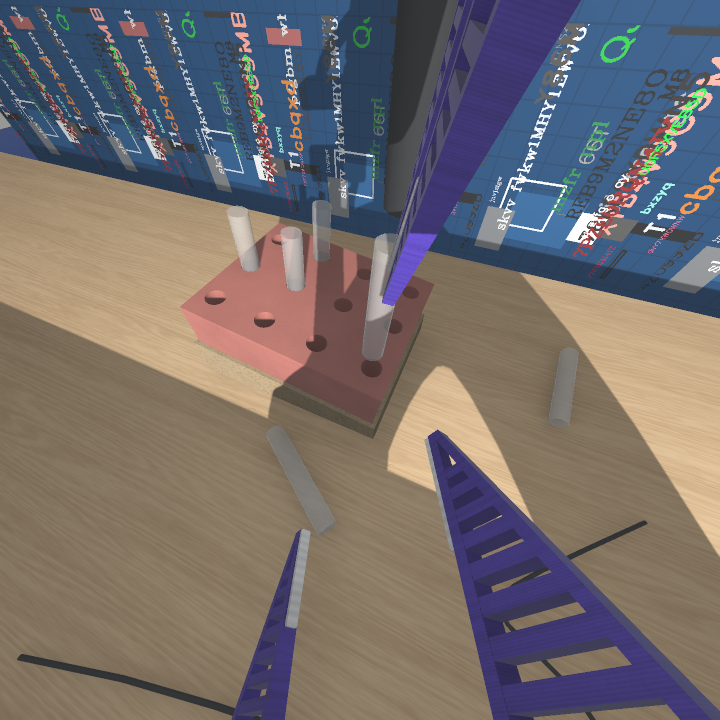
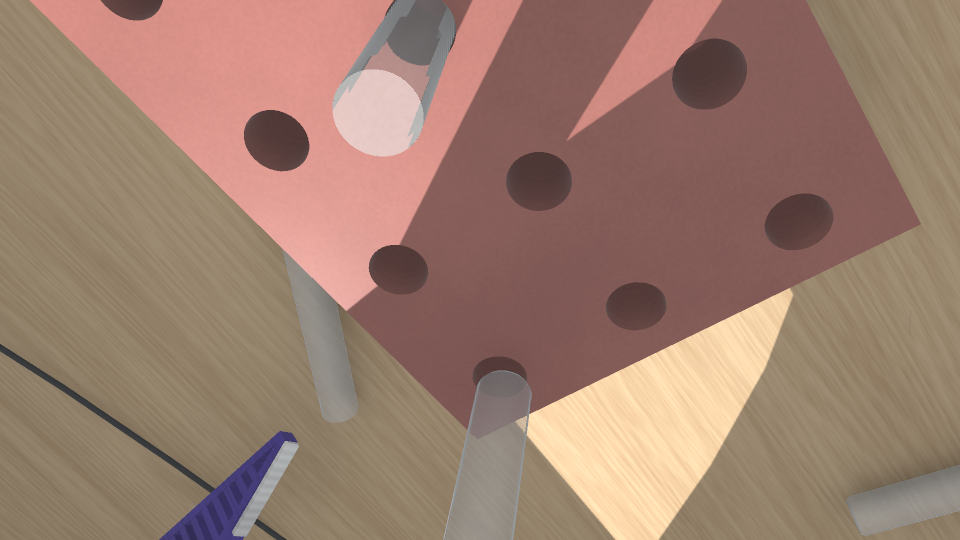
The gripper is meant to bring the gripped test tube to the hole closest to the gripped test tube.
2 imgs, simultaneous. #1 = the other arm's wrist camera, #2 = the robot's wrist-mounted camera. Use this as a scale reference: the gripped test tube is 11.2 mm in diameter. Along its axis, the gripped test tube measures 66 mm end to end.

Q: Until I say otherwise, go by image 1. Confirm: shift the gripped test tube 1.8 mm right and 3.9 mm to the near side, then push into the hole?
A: Not yet. Swing the gripped test tube's back end 3.2° right and 2.6° to the far side, pivoting on its leading end. Then make that move, and push it straight in.
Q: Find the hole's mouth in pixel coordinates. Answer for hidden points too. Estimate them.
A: x=371, y=367
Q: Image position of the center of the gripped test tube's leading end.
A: x=372, y=352
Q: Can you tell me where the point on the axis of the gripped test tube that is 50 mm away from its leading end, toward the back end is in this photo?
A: x=385, y=280
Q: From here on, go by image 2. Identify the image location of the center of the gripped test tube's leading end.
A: x=504, y=389
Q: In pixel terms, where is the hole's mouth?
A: x=499, y=377
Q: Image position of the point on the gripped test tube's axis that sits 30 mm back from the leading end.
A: x=483, y=508
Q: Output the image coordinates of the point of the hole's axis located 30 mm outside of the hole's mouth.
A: x=491, y=488
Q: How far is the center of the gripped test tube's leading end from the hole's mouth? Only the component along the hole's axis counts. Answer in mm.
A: 8.1 mm
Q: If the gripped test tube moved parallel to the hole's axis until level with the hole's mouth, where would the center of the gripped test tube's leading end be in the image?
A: x=506, y=363
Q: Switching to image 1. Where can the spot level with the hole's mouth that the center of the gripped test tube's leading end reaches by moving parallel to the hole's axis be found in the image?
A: x=370, y=361
